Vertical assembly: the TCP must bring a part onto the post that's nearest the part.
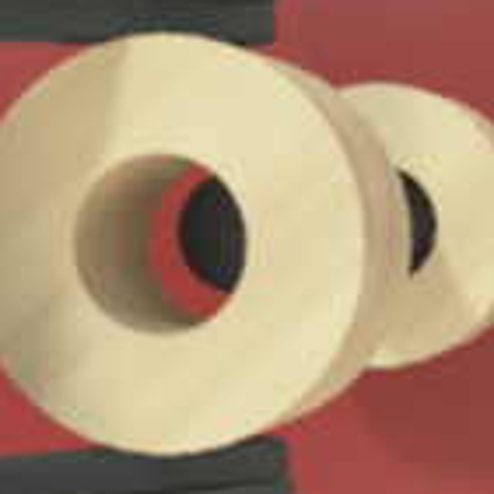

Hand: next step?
It's lined up and straight, so push it straight on.
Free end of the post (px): x=236, y=232
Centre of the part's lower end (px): x=227, y=242
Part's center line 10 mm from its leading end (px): x=169, y=244
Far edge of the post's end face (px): x=177, y=235
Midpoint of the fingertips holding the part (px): x=262, y=241
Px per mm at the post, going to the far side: 18.2
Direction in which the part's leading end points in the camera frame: [0.23, -0.02, 0.97]
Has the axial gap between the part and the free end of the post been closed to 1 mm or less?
Yes
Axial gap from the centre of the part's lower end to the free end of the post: 0.2 mm
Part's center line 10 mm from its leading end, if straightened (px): x=169, y=246
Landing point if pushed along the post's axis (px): x=228, y=242
